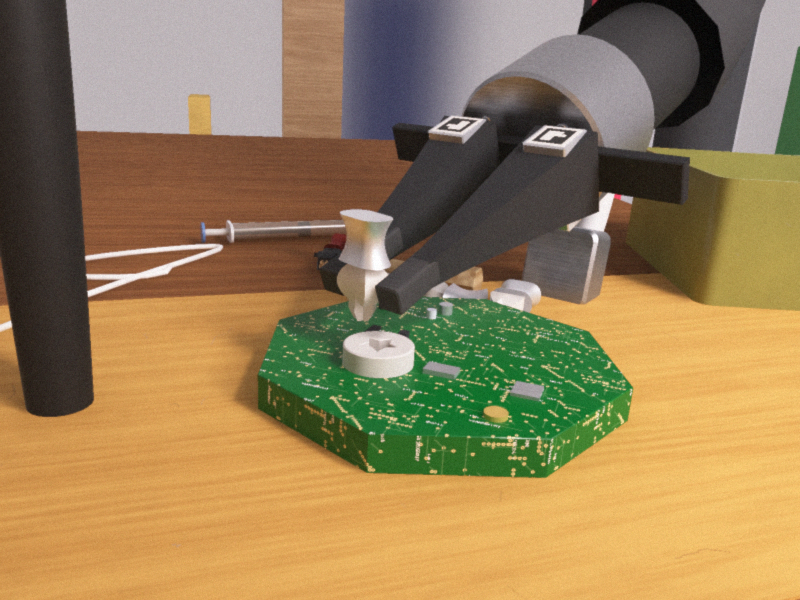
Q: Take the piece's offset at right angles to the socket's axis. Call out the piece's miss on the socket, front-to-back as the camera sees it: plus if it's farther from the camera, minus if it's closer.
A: +12.0 mm
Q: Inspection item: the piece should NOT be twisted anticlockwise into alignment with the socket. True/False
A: False
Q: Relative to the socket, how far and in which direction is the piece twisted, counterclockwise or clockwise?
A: It's twisted 28° clockwise.
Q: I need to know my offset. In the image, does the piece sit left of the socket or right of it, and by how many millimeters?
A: Left of it, 5.6 mm
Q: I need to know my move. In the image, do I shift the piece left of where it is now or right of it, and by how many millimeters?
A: Right of it, 5.6 mm
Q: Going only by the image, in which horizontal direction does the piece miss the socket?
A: Leftward
